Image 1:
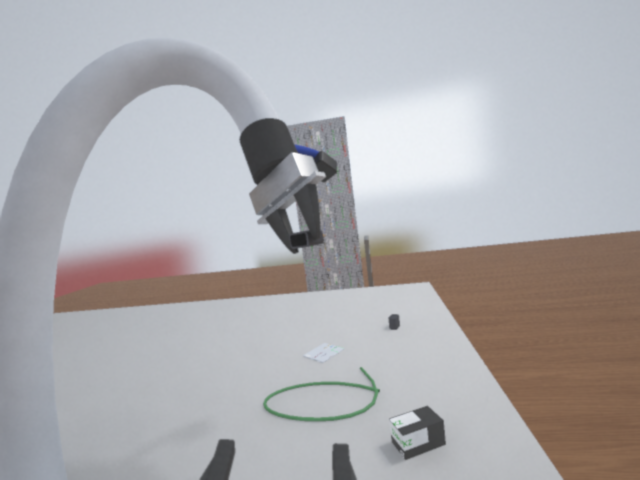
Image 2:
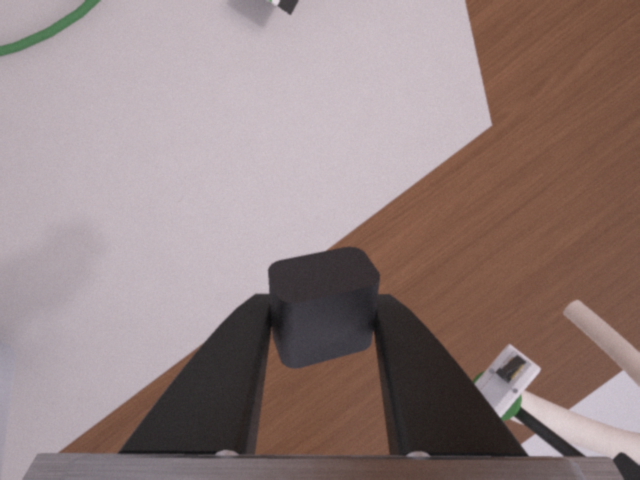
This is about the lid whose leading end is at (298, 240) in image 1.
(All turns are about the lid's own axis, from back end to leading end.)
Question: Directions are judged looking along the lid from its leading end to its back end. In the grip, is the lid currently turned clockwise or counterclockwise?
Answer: clockwise
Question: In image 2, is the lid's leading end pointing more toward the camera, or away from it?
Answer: away
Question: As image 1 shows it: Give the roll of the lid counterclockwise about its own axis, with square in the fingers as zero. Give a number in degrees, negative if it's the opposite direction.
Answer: -20
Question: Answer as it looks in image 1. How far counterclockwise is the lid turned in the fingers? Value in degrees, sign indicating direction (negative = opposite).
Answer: -20
